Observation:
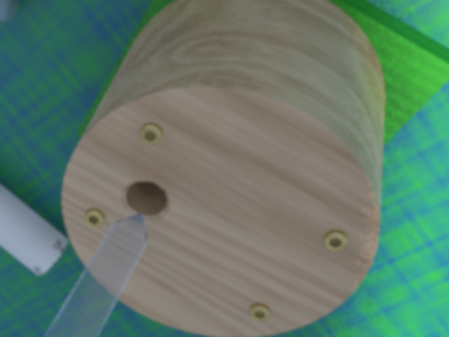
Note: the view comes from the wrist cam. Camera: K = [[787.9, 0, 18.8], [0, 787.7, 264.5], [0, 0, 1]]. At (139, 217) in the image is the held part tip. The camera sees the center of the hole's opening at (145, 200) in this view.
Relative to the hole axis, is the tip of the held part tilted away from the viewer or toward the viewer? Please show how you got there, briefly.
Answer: Tip at (139, 217)
30 mm back along its center line: (90, 303)
If it were straight, that would be at (100, 314)
The difference has a component of 6.5 px toward the viewer
At about 3.72 px/mm, that's 6.5 / 3.72 = 1.7 mm
Its tail end leans asin(1.7 / 30) = 3° that way, so its tip points away from the viewer
=> away

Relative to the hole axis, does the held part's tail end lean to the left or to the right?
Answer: left
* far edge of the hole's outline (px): (139, 216)
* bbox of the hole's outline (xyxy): [125, 183, 166, 217]
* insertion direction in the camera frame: [0.34, -0.64, 0.69]
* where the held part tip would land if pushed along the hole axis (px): (141, 210)
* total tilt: 6°
